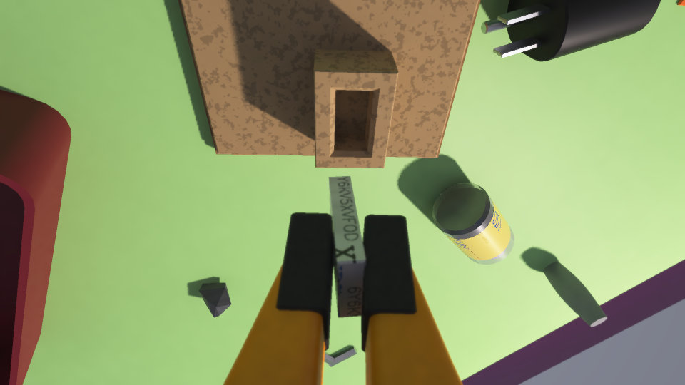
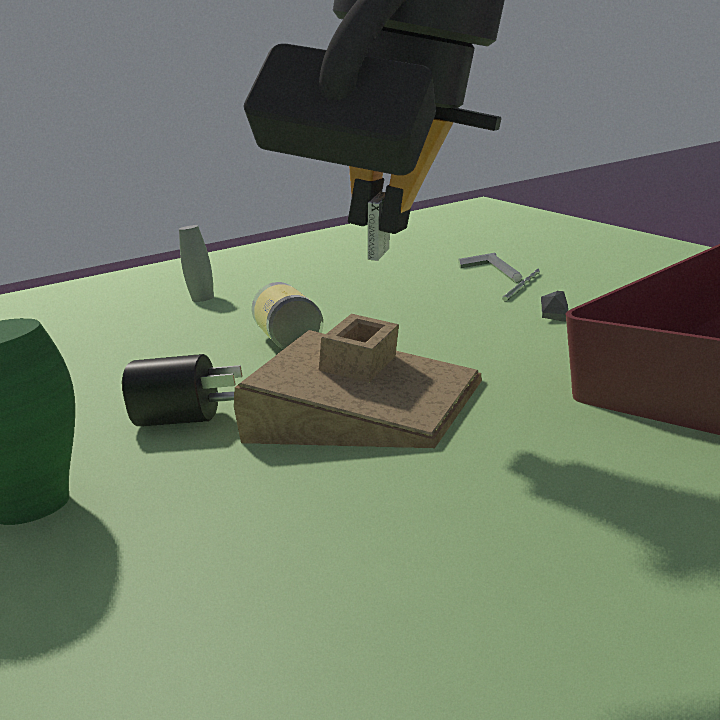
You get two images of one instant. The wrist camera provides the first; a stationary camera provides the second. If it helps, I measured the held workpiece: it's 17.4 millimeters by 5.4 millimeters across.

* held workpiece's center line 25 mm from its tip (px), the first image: [349, 277]
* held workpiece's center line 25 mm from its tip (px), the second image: [379, 204]
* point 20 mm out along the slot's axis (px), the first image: [355, 158]

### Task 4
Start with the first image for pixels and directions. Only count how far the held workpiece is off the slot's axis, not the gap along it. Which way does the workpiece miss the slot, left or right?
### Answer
left
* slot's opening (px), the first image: [352, 125]
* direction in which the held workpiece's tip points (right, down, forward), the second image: [0.00, 0.89, 0.46]
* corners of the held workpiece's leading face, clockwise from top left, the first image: [328, 176], [350, 175], [349, 226], [330, 228]
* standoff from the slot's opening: 41 mm

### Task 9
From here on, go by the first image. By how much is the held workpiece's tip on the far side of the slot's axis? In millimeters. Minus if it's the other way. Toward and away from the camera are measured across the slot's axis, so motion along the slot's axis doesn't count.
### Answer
-2

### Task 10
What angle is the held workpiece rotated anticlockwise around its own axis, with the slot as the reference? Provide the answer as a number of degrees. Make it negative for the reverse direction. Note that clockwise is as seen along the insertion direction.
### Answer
2

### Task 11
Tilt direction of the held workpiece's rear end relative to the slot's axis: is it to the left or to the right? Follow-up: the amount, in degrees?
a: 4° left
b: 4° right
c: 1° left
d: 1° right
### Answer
b

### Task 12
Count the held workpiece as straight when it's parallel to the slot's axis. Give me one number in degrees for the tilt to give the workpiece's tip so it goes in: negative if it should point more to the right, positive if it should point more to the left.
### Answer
-4°
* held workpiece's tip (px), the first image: [339, 202]
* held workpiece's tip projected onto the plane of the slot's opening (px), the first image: [337, 121]
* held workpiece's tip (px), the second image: [378, 254]
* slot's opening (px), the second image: [361, 330]
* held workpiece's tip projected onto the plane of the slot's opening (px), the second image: [370, 333]

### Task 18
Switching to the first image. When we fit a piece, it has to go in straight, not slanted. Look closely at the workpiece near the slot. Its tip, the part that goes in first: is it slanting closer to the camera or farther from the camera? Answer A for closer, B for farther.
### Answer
B

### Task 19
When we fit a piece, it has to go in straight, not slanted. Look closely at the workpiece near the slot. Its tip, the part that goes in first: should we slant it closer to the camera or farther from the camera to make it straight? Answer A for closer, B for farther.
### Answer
A

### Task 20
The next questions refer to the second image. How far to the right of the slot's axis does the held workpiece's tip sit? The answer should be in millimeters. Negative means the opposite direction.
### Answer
5

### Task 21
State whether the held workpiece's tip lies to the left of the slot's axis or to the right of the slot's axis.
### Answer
right
